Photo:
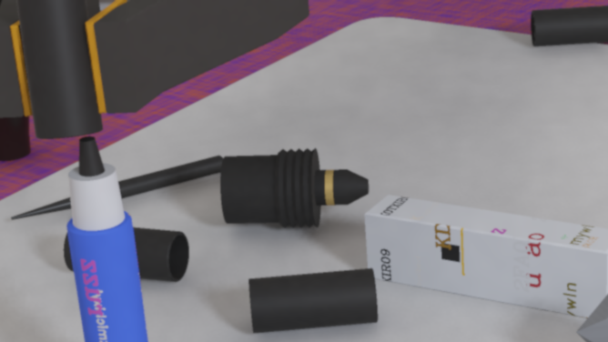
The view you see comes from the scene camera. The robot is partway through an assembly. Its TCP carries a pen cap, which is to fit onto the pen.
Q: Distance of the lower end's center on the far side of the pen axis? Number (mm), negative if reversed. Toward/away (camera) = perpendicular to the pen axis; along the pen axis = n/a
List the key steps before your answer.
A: Lower end at [69, 134], pen at [87, 139]
Gap along the axis ≈ 2.1 mm
Pushed straight on, it lands at [70, 141]
Its miss has a component of 0.6 px to the near side
Scale that way ≈ 1.34 px/mm
Offset = 0.6 / 1.34 = 0.4 mm
=> -0.4
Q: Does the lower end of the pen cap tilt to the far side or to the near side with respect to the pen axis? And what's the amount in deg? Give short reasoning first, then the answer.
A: If it were straight, the pen cap would be seen about 70° from end-on
It's seen about 84° from end-on
Its top leans 84 - 70 = 14° to the far side, so its lower end points to the near side
=> near side, 14 degrees
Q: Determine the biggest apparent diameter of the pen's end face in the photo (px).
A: 16 px
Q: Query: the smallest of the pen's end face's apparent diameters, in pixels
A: 5 px
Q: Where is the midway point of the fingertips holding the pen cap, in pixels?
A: [57, 70]
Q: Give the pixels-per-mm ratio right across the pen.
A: 3.9
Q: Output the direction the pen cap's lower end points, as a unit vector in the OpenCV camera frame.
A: [0.10, 0.97, 0.21]
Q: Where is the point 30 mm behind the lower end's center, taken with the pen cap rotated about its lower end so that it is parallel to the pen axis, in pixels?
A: [52, 20]
